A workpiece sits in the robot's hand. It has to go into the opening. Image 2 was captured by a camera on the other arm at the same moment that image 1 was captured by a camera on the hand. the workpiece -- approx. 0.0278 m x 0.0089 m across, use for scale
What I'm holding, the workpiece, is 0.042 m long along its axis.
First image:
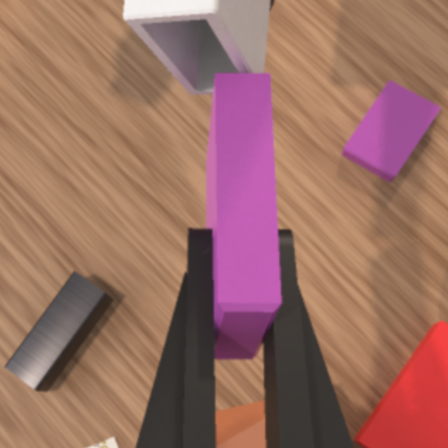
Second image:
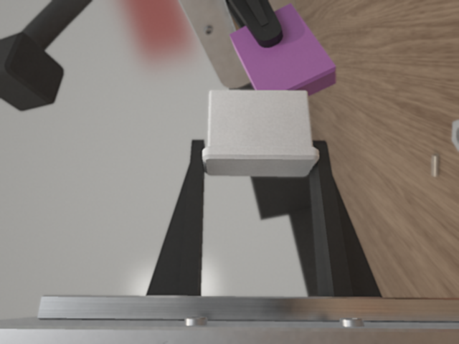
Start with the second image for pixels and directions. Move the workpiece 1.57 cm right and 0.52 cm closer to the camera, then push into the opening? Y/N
No. That move goes the wrong way. Tilt the workpiece's rear end 19 degrees right and 7 degrees closer to the camera, pivoting on its leading end. Turn it 18 degrees counterclockwise, as seen from its rear end. Move the workpiece 1.57 cm left and 0.52 cm closer to the camera. Then guide it straight in.
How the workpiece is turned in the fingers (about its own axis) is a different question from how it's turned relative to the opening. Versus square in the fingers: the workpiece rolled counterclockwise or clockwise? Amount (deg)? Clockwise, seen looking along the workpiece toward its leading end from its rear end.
0 degrees
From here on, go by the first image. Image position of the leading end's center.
[234, 120]
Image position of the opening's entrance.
[200, 60]
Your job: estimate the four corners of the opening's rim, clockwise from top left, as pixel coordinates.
[139, 23], [206, 18], [249, 89], [196, 91]
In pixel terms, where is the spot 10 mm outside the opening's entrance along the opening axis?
[195, 122]
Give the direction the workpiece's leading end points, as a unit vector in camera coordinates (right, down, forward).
[0.03, -0.94, 0.34]
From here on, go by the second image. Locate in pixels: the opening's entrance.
[256, 101]
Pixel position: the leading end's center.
[301, 93]
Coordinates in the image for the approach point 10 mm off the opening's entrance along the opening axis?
[255, 77]
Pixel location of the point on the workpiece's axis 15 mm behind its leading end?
[285, 66]
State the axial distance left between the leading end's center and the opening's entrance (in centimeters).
0.48
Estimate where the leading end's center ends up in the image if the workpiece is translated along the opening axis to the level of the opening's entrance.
[302, 104]
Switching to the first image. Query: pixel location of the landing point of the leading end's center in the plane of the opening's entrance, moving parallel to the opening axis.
[236, 94]
